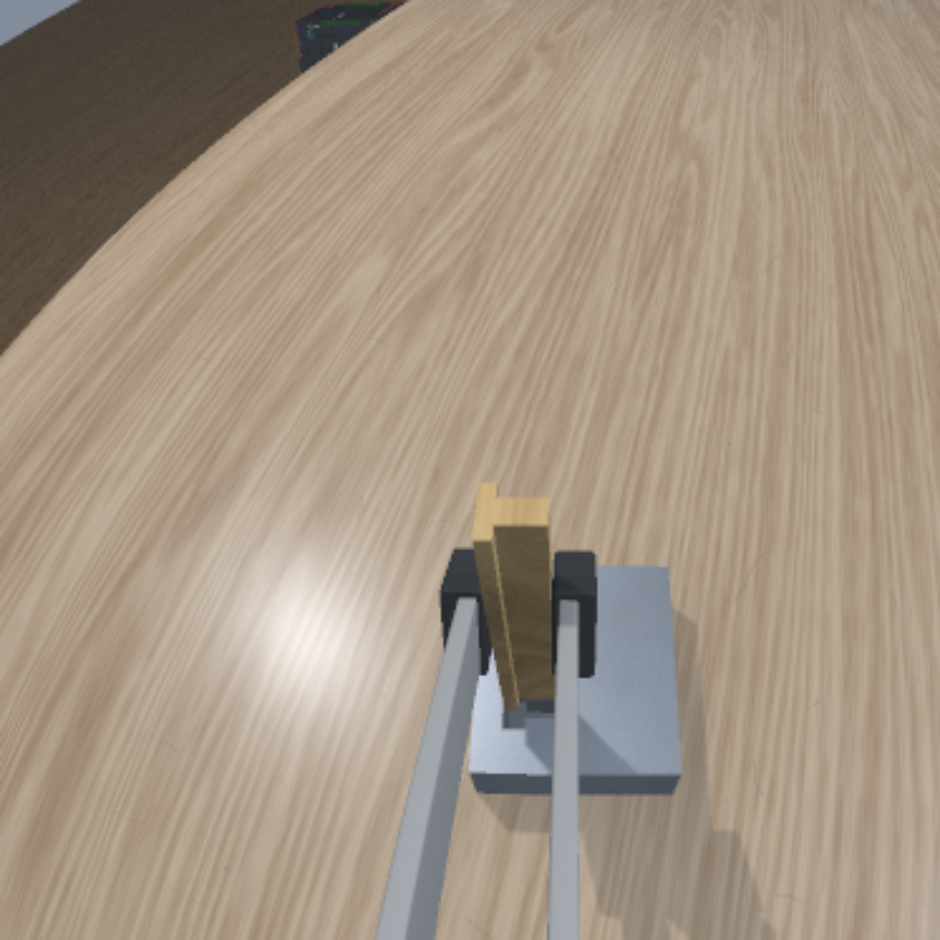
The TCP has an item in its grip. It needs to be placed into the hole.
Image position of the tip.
(531, 687)
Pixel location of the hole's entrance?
(532, 702)
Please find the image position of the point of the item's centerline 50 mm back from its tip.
(516, 554)
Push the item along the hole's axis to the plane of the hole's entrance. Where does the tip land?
(532, 702)
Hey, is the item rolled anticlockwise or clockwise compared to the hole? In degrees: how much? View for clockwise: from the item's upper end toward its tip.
0 degrees
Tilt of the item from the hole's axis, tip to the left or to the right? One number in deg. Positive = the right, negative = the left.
0
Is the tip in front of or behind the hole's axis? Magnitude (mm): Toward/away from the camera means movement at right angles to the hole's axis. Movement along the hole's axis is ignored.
Behind, 0.1 mm
